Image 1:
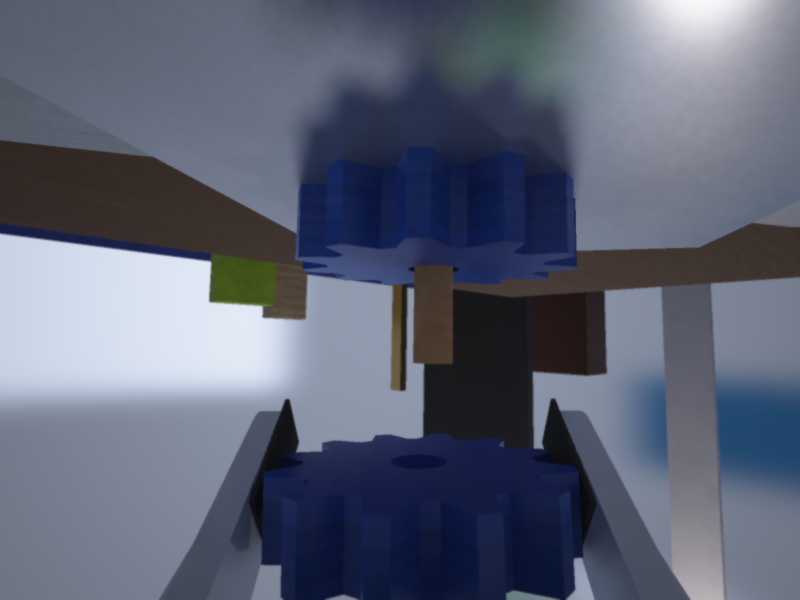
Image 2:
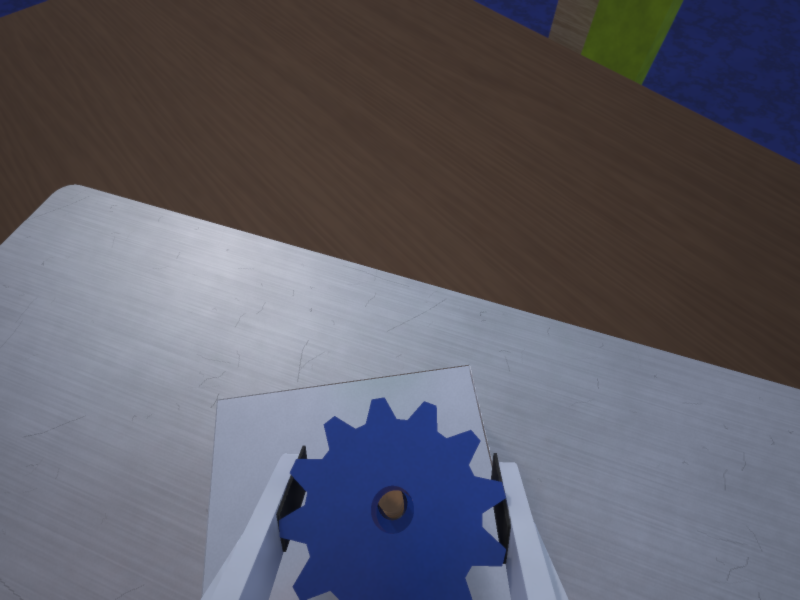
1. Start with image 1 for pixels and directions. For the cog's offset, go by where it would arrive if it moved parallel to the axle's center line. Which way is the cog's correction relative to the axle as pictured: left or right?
Right

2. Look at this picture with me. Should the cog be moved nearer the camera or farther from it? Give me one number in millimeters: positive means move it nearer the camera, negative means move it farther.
-4.9 mm

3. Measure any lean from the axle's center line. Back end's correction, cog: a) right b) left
b

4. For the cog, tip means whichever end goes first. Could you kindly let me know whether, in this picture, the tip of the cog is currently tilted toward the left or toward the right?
The tip is tilted toward the left.

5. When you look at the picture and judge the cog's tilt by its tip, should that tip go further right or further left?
The tip should go further right.

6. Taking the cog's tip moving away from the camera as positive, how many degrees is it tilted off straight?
2°
